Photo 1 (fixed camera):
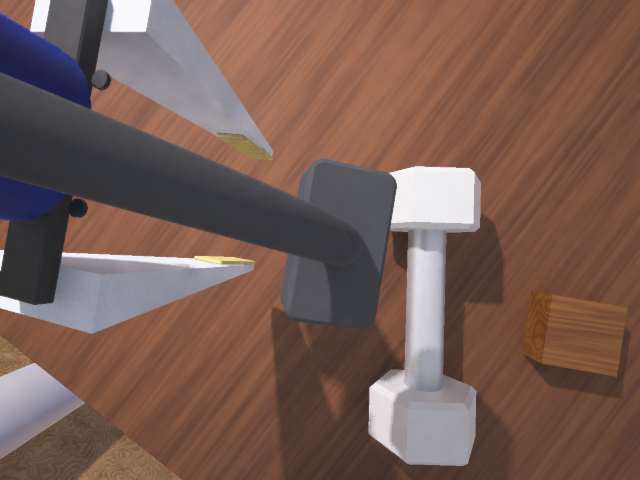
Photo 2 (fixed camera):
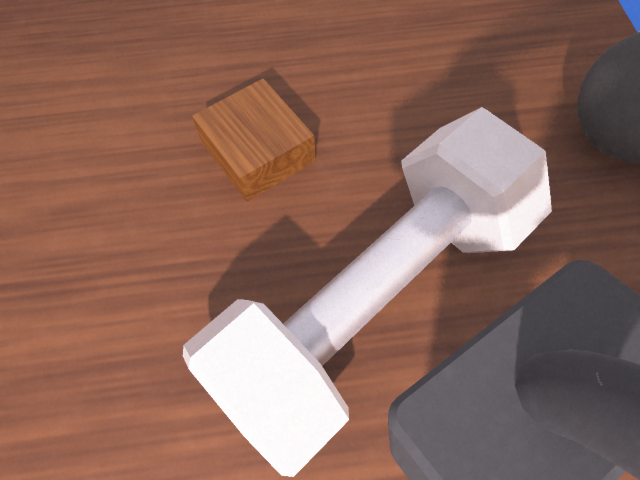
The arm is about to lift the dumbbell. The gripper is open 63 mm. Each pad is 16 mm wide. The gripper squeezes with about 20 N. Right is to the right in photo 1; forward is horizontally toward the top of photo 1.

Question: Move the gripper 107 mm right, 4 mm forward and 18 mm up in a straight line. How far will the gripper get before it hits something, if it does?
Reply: All the way
